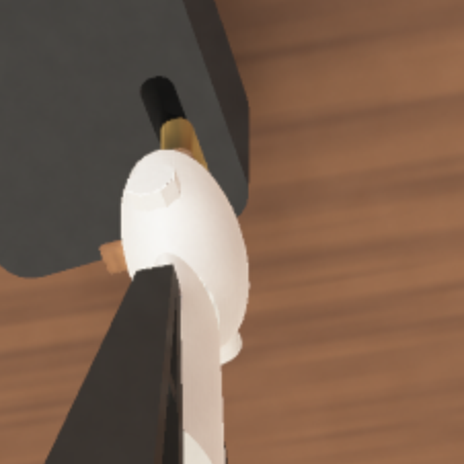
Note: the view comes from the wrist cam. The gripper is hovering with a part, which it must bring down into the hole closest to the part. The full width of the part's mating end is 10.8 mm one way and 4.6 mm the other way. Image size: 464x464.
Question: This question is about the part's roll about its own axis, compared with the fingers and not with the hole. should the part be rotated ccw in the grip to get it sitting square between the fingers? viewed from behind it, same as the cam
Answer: no
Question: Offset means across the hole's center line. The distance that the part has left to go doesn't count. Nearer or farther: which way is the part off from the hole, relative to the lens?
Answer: Nearer
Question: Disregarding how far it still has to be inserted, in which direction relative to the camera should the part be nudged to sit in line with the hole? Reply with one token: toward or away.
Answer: away
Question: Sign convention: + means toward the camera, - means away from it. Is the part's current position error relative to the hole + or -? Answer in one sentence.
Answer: The error is +.
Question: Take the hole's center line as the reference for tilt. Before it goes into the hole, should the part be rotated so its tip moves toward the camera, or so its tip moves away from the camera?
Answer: It should be rotated so its tip moves away from the camera.
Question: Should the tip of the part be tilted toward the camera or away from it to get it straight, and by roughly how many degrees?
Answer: Away from the camera, 5°
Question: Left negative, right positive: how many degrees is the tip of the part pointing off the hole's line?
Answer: -3°
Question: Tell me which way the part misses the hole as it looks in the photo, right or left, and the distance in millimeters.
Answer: Right, 3.5 millimeters
